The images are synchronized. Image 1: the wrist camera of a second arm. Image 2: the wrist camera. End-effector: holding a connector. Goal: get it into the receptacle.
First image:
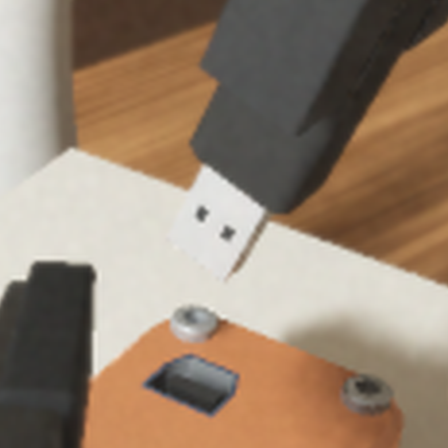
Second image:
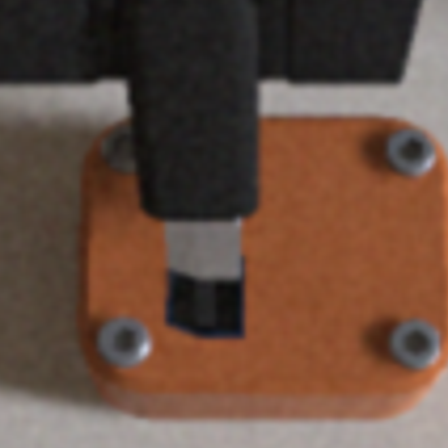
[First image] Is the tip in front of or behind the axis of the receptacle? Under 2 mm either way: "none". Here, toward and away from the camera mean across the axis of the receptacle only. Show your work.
The first image: tip at x=210, y=248, receptacle at x=195, y=382
The second image: tip at x=205, y=246, receptacle at x=206, y=296
Let g be the gap along the axis, d the offset away from the first image's camera, and s the offset to the right in the first image
s ≈ 0.0 mm
In the first image it looks 14.7 mm out along the axis: 0.8 g + 0.61 d = 14.7
In the second image it looks -0.1 mm across the axis (right is positive): -0.9 d - 0.44 s = -0.1
Solving: g = 18.3 mm, d = 0.1 mm
So: none
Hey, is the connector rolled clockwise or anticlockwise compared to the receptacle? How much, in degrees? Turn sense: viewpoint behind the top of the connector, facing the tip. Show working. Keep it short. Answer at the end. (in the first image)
Across its tip, its midline runs from x=182, y=226 to x=239, y=270
Matched to the receptacle, that would run from x=182, y=226 to x=239, y=270
So it's rolled about 0°
So: 0°
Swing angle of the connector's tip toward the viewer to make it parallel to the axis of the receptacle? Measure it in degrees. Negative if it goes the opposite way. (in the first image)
+7
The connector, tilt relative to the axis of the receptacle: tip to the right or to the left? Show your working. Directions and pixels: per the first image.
Tip at x=210, y=248
10 mm back along its center line: x=247, y=180
If it were straight, that would be at x=219, y=168
The difference has a component of 29.1 px to the right
At about 9.51 px/mm, that's 29.1 / 9.51 = 3.1 mm
Its top leans asin(3.1 / 10) = 18° that way, so its tip points to the left
So: Left
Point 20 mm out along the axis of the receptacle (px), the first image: x=212, y=236
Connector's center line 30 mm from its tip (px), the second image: x=192, y=31
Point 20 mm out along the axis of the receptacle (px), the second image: x=205, y=242
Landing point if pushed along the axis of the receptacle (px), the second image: x=205, y=297
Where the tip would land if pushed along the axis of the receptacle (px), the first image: x=195, y=382
